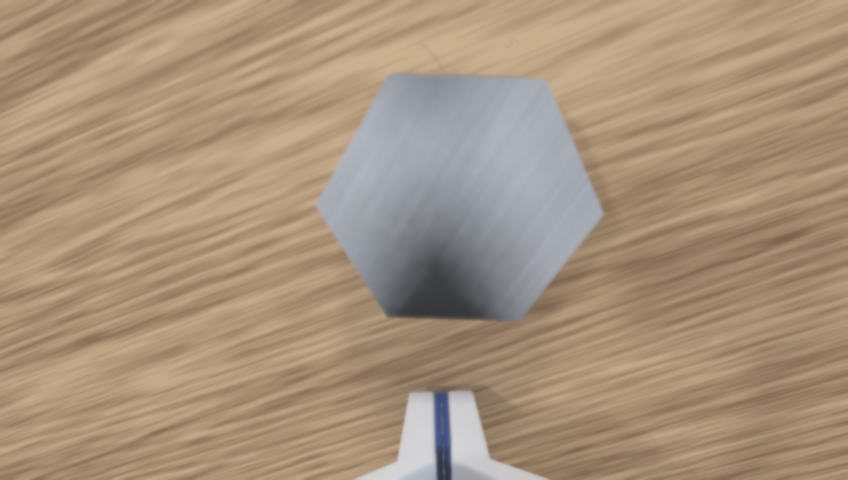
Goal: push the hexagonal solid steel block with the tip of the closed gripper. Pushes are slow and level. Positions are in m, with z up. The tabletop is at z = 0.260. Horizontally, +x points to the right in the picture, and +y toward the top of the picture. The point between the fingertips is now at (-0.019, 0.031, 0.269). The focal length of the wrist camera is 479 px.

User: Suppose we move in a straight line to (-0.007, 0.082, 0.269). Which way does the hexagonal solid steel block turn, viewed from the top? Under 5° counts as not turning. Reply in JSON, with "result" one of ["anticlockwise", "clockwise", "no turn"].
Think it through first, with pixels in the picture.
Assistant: The push goes from (442, 419) to (490, 256).
In the picture, it goes mostly up.
The center of mass is at (456, 192). Projected to the push's height, it's at (455, 187).
The push's line passes right of the center of mass.
Pushing up, right of the center of mass, turns it counterclockwise.
Answer: {"result": "anticlockwise"}

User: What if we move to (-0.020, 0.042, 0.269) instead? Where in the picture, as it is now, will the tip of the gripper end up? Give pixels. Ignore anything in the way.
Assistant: (437, 387)
